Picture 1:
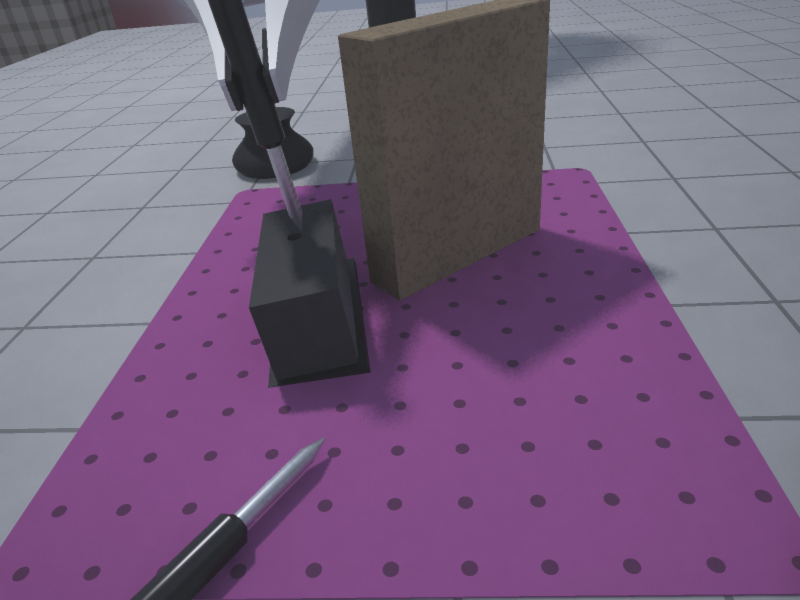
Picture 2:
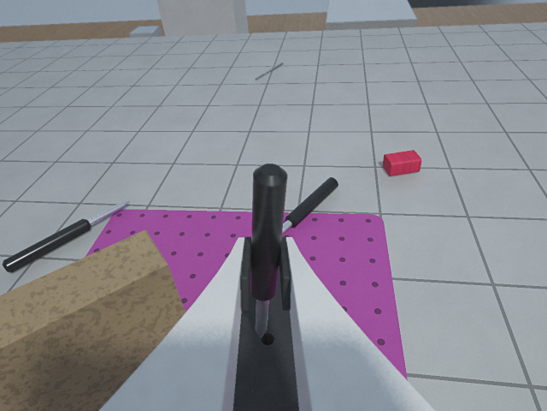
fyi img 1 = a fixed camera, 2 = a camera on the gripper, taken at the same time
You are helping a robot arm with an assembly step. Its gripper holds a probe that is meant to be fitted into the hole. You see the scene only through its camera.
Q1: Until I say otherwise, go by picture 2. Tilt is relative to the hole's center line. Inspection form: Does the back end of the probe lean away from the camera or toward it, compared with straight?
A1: The back end leans 2° toward the camera.
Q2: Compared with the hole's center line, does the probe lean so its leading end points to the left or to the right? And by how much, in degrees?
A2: 2° left
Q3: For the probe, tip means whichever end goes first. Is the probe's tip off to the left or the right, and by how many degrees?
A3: The left, 2°
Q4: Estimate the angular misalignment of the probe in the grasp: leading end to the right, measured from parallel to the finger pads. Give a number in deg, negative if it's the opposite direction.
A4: -2
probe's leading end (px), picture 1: x=301, y=231
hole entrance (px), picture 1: x=294, y=236
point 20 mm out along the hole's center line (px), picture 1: x=279, y=187
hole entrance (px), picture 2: x=267, y=339
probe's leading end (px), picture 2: x=260, y=338
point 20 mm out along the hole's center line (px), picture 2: x=267, y=311
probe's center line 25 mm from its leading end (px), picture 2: x=262, y=305
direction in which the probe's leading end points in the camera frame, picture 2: [-0.05, 0.74, 0.67]
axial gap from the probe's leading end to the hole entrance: 0.0013 m
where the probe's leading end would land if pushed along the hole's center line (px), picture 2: x=260, y=339
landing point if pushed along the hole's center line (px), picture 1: x=302, y=234
